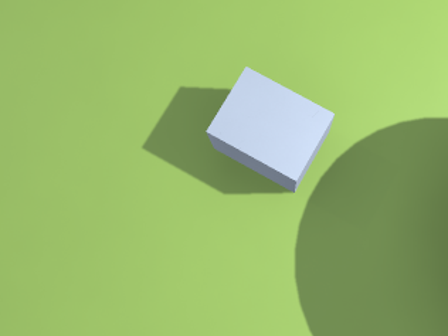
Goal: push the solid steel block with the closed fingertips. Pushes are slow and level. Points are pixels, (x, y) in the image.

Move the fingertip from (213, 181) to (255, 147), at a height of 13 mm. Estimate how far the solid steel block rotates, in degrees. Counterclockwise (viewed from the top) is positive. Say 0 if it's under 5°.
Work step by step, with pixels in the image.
In the image, it goes mostly right.
The center of mass is at (271, 132).
The push's line passes through the center of mass.
Pushing right, through the center of mass, slides it with almost no turn.
Answer: 0
